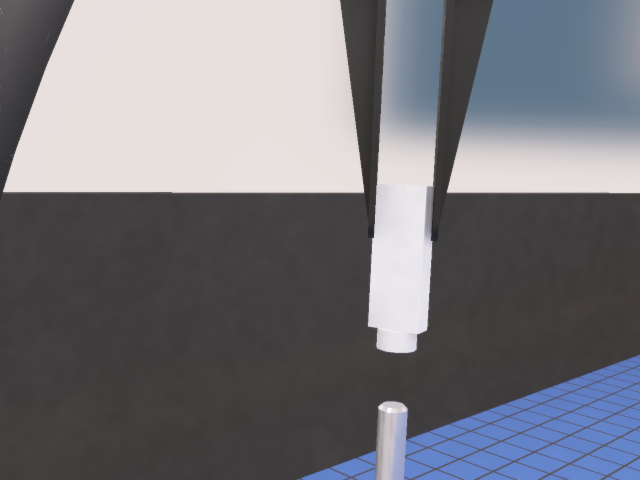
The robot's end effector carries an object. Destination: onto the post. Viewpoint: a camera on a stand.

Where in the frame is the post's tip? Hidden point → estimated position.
[393, 404]

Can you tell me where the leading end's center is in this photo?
[396, 348]

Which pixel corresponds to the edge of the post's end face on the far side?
[393, 401]

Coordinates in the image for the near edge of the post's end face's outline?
[393, 408]

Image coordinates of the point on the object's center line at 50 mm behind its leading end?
[401, 249]

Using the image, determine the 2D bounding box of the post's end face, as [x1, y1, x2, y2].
[381, 401, 404, 408]

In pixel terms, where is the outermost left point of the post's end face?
[381, 404]

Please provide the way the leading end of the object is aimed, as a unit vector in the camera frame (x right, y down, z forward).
[-0.04, 0.99, 0.10]

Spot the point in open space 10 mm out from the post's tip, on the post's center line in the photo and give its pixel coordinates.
[394, 385]

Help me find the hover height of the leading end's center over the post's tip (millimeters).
29.3 mm

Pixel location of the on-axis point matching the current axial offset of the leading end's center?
[396, 348]

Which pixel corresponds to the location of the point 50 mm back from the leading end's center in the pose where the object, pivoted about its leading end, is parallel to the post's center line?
[401, 249]

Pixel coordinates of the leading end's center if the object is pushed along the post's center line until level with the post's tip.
[393, 404]

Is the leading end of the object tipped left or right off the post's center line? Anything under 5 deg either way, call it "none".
none
